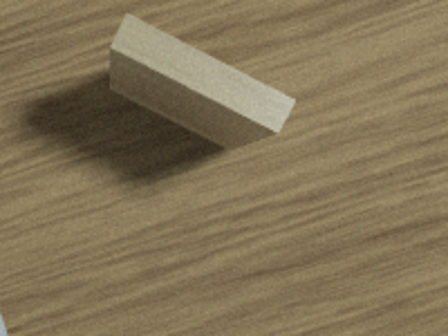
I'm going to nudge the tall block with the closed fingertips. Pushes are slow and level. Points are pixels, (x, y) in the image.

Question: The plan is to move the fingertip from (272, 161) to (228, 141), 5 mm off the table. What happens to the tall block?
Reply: It slides along with almost no turn.
